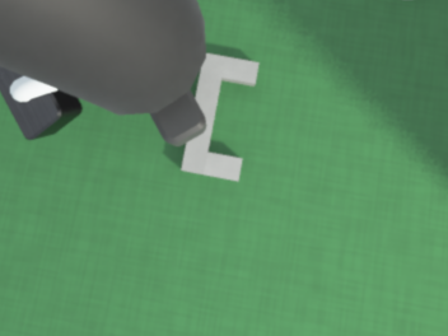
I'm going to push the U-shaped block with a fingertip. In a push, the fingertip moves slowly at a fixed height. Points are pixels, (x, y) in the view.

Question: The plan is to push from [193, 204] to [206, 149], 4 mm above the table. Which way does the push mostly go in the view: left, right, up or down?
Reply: up

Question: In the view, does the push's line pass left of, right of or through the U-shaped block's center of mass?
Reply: Through it

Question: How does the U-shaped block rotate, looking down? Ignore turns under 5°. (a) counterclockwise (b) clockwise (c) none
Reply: c
